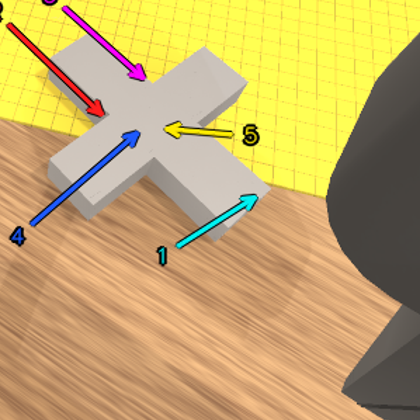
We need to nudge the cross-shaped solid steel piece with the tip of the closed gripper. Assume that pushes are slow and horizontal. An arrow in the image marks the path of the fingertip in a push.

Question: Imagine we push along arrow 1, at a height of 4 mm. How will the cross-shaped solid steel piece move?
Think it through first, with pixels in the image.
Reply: The push goes from (178, 245) to (254, 197).
In the image, it goes mostly right.
The center of mass is at (149, 128). Projected to the push's height, it's at (147, 133).
The push's line passes below the center of mass.
Pushing right, below the center of mass, turns it counterclockwise.
Answer: It slides, and turns counterclockwise by about 25° (seen from above).
